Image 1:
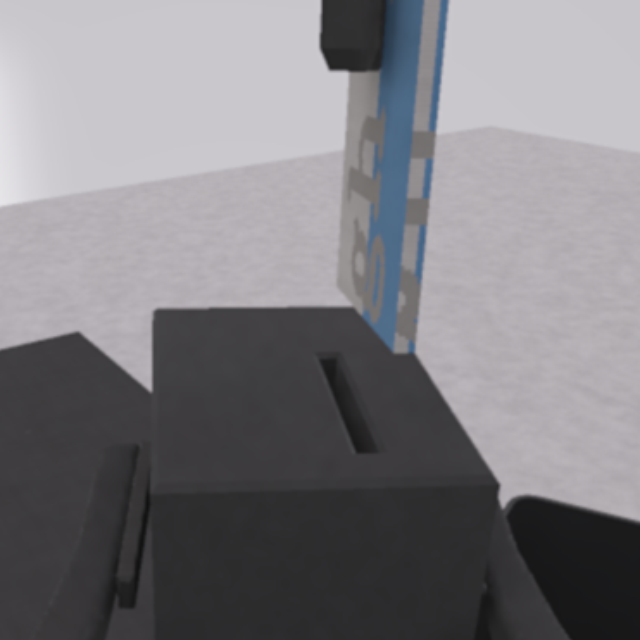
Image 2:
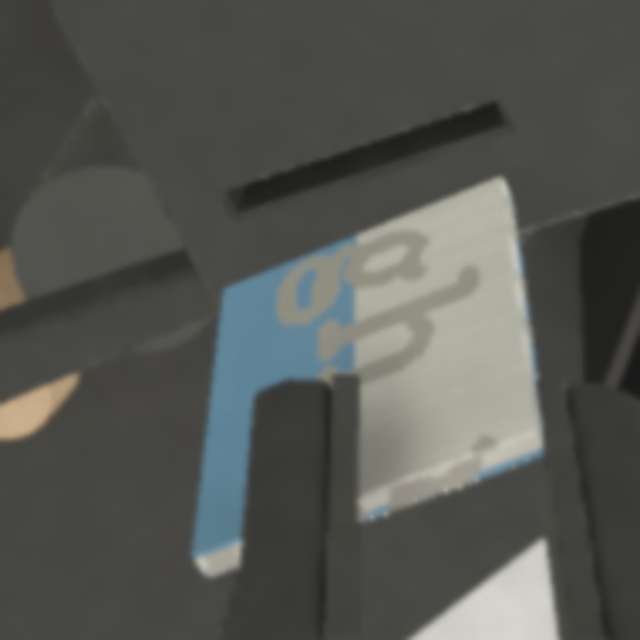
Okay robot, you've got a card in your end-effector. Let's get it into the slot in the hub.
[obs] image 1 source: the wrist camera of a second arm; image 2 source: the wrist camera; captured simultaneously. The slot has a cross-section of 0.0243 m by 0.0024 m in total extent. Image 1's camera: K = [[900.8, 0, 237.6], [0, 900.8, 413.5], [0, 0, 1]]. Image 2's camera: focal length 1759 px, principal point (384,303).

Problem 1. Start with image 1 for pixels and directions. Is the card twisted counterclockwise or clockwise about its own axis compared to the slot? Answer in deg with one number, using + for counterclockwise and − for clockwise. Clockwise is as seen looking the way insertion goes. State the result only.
+3

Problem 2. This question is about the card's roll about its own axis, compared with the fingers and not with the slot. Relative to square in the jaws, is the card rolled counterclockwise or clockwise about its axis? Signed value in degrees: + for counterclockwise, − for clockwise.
+27

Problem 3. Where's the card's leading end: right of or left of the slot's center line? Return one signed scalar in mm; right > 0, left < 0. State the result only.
+1.9

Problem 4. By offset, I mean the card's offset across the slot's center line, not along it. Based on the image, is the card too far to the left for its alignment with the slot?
No

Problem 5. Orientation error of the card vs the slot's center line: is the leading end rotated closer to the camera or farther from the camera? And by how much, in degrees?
4 degrees closer

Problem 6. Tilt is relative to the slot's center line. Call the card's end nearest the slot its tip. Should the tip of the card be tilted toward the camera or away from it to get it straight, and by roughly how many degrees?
Away from the camera, 4°

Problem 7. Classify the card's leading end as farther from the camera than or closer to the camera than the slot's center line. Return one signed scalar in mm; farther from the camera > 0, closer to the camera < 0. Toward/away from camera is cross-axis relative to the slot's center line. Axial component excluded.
+0.5

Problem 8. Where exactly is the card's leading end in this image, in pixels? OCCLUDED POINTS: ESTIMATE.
(371,317)

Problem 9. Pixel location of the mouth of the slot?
(346,397)

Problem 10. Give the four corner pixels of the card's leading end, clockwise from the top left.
(336,288), (353,287), (414,354), (393,354)

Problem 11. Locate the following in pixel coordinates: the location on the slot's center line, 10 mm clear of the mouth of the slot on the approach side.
(353,312)

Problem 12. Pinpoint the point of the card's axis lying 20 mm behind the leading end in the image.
(385,121)

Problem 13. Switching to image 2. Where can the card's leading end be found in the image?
(365,243)

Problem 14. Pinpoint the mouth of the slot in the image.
(363,162)

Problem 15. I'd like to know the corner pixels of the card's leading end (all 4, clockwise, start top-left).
(224,287), (500,175), (511,197), (236,307)

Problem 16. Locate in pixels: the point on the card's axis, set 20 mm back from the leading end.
(366,395)

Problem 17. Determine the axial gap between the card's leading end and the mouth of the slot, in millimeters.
9.4

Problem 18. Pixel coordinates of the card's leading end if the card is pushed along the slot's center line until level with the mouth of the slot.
(372,181)

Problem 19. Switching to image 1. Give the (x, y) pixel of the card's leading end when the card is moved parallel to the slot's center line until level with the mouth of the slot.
(363,396)
